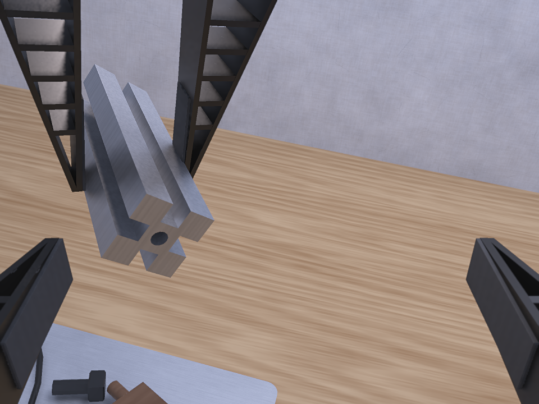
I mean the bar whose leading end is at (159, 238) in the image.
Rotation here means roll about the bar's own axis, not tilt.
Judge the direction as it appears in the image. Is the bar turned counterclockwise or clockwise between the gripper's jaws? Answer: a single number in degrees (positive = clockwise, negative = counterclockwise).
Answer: 30
